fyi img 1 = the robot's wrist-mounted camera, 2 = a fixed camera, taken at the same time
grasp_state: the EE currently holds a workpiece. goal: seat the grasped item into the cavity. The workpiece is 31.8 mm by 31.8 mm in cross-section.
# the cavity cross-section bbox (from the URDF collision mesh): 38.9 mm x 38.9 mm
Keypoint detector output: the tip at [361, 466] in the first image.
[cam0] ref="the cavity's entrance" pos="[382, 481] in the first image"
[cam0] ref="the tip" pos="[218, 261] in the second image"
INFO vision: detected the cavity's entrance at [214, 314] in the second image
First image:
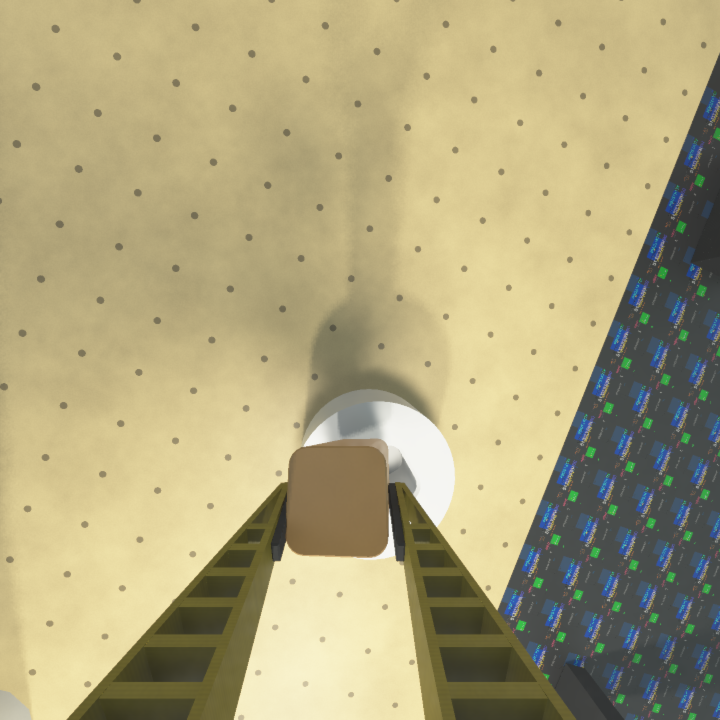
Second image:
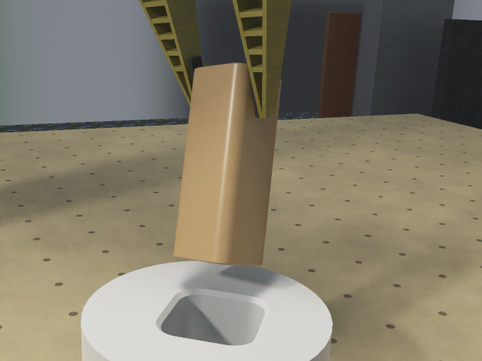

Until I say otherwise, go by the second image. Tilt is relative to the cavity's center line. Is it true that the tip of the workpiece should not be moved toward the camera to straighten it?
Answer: Yes
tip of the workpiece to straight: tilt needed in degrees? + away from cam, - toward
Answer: +20.4°
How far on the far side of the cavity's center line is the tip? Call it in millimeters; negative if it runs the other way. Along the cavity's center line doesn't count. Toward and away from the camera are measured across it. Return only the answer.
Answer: 22.5
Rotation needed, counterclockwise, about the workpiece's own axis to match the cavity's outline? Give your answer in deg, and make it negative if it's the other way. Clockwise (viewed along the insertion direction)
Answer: 28.4
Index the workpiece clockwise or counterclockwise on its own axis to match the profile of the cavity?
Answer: counterclockwise
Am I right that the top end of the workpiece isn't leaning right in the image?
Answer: No
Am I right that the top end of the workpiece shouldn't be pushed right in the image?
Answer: Yes
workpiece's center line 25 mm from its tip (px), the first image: [357, 472]
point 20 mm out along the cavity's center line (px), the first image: [388, 498]
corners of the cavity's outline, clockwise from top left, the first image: [341, 472], [394, 441], [422, 491], [370, 522]
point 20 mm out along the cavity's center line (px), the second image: [216, 270]
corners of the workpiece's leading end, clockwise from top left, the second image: [169, 256], [215, 258], [266, 266], [220, 264]
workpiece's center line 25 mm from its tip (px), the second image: [224, 205]
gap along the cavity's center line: 14.2 mm
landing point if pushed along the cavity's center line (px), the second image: [216, 290]
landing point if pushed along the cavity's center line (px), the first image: [359, 457]
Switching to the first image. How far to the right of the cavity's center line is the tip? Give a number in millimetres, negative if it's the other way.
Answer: -9.6
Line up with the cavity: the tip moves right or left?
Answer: right
